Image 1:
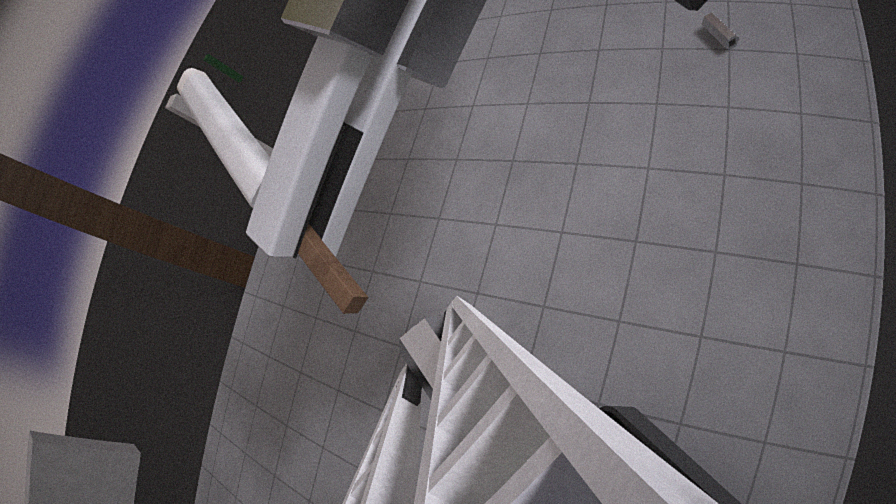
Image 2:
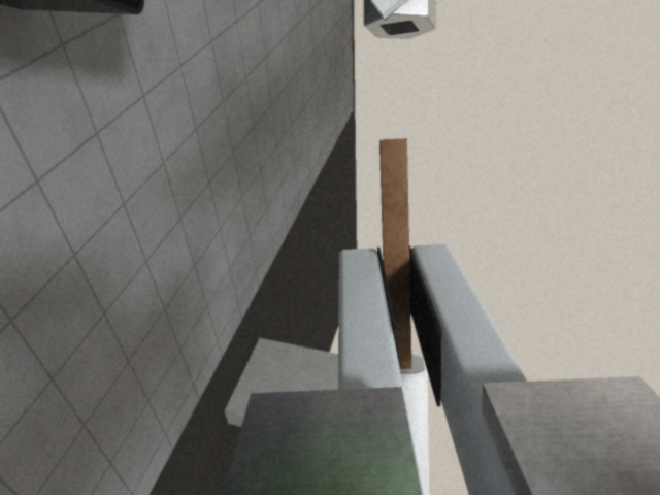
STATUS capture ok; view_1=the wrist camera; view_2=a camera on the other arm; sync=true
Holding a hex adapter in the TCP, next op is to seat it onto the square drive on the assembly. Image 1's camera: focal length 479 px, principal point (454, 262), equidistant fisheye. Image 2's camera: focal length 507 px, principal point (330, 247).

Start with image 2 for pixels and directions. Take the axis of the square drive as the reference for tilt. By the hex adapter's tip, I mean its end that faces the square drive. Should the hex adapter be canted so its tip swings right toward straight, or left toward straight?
Right

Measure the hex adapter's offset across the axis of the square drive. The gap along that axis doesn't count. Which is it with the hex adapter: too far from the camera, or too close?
Too close to the camera, 11 mm.

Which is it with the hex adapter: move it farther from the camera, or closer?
Move it farther from the camera, 11 mm.

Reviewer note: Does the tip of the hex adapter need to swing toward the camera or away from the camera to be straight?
The tip needs to swing 7° away from the camera.

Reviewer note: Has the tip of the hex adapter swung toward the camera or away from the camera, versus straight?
The tip has swung 7° toward the camera.

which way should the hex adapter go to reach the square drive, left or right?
left

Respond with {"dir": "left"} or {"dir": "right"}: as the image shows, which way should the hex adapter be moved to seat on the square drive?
{"dir": "left"}
